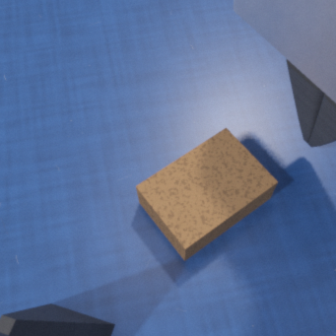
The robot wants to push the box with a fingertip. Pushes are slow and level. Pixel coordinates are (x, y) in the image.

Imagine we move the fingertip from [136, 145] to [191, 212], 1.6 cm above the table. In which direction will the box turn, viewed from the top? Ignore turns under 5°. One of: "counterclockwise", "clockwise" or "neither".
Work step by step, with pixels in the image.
In the image, it goes mostly down.
The center of mass is at [206, 192].
The push's line passes left of the center of mass.
Pushing down, left of the center of mass, turns it counterclockwise.
Answer: counterclockwise
